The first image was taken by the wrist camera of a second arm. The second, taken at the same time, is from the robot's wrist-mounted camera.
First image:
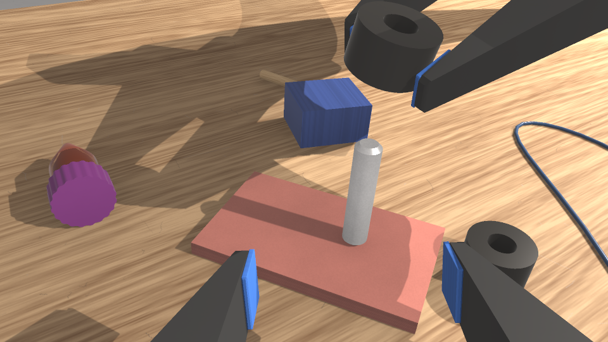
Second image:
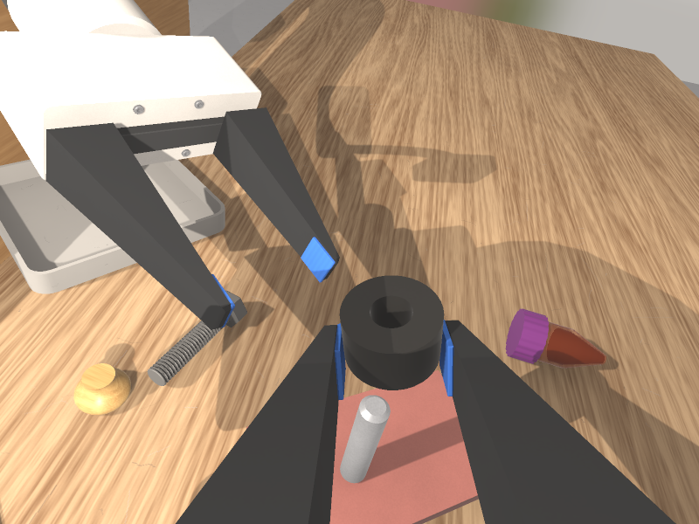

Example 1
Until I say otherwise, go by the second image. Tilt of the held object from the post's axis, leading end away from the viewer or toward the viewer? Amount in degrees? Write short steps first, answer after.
Leading end at (391, 349)
10 mm back along its center line: (391, 330)
If it were straight, that would be at (398, 330)
The difference has a component of 1.8 px toward the viewer
At about 2.26 px/mm, that's 1.8 / 2.26 = 0.8 mm
Its tail end leans asin(0.8 / 10) = 5° that way, so its leading end points away from the viewer
Final answer: Away, 5°
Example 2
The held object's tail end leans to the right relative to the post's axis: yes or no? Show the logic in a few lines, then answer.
Leading end at (391, 349)
10 mm back along its center line: (391, 330)
If it were straight, that would be at (398, 330)
The difference has a component of 6.4 px to the left
At about 3.08 px/mm, that's 6.4 / 3.08 = 2.1 mm
Its tail end leans asin(2.1 / 10) = 12° that way, so its leading end points to the right
Final answer: No
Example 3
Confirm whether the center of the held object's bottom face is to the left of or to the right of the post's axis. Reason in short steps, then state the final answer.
Leading end at (391, 349), post at (375, 406)
Gap along the axis ≈ 35.6 mm
Pushed straight on, it lands at (372, 405)
Its miss has a component of 3.5 px to the left
Scale that way ≈ 2.59 px/mm
Offset = 3.5 / 2.59 = 1.4 mm
Final answer: Left
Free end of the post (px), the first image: (369, 143)
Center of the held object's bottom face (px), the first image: (383, 67)
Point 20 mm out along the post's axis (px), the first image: (375, 102)
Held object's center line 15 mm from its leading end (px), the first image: (396, 34)
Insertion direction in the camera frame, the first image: [-0.06, 0.81, 0.58]
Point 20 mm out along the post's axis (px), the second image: (386, 376)
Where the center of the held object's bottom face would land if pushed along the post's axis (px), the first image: (371, 144)
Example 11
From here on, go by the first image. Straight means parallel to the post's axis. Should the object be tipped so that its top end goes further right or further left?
left
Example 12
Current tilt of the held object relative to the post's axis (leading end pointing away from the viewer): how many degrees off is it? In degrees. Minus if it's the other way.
+7
